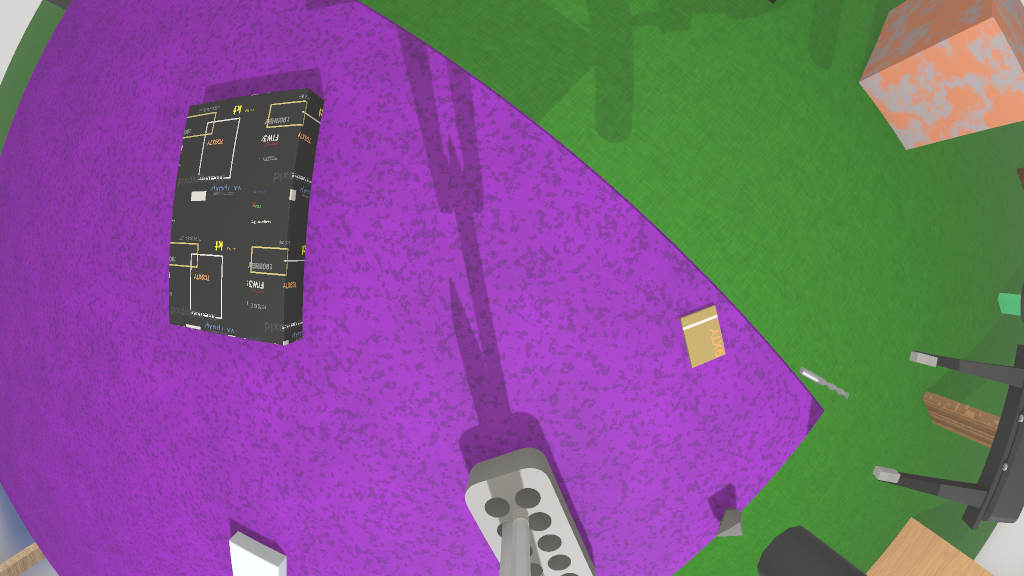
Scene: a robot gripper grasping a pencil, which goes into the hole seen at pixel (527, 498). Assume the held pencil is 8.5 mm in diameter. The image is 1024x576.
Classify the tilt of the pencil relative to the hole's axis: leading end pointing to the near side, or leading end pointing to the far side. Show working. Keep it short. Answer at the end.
Leading end at x=520, y=513
50 mm back along its center line: x=520, y=560
If it were straight, that would be at x=521, y=573
The difference has a component of 12.3 px to the near side
At about 1.52 px/mm, that's 12.3 / 1.52 = 8.1 mm
Its rear end leans asin(8.1 / 50) = 9° that way, so its leading end points to the far side
So: Far side

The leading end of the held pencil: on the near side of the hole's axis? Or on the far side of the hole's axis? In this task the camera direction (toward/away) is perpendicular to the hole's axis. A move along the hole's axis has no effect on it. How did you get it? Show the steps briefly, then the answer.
Leading end at x=520, y=513, hole at x=527, y=498
Gap along the axis ≈ 6.0 mm
Pushed straight in, it lands at x=520, y=507
Its miss has a component of 9.1 px to the far side
Scale that way ≈ 1.41 px/mm
Offset = 9.1 / 1.41 = 6.5 mm
So: Far side

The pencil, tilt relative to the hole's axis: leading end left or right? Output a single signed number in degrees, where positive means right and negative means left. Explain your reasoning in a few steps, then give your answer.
Leading end at x=520, y=513
50 mm back along its center line: x=520, y=560
If it were straight, that would be at x=521, y=573
The difference has a component of 0.4 px left
At about 2.26 px/mm, that's 0.4 / 2.26 = 0.2 mm
Its rear end leans asin(0.2 / 50) = 0° that way
So: 0

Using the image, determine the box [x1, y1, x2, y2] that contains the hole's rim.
[514, 487, 540, 508]

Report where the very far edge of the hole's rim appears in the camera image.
x=528, y=508

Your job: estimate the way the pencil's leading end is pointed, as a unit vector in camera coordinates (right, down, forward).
[0.02, 0.10, 0.99]

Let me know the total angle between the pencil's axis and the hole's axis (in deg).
9
